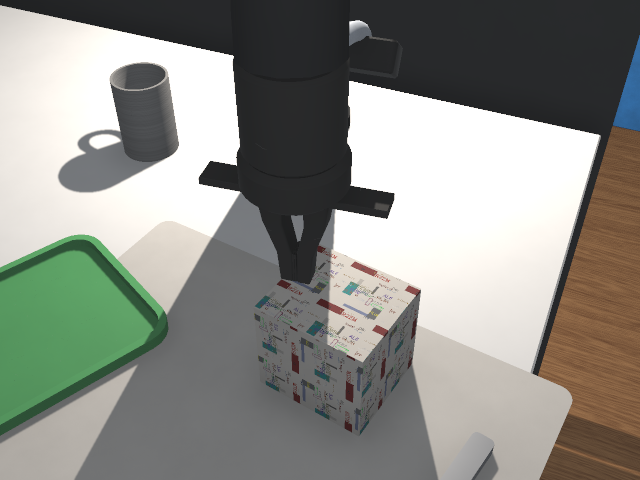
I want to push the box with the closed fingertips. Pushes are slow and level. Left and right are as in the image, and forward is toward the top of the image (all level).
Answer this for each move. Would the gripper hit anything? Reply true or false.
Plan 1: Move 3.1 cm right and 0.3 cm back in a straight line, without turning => false
